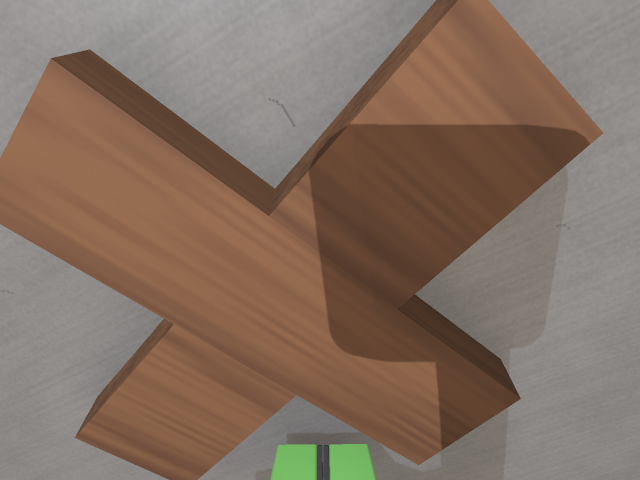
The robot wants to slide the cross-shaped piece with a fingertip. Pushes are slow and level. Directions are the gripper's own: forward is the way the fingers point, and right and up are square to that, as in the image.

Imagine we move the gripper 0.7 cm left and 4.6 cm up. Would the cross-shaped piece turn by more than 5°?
No
